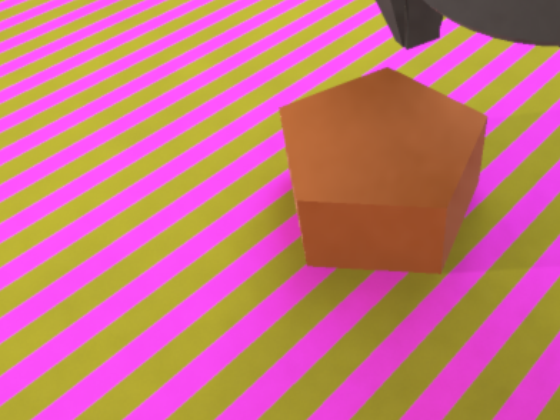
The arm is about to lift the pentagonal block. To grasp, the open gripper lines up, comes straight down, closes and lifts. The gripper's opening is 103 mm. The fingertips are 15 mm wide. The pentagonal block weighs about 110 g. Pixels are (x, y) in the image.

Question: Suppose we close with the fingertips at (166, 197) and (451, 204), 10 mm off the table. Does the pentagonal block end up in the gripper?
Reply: No
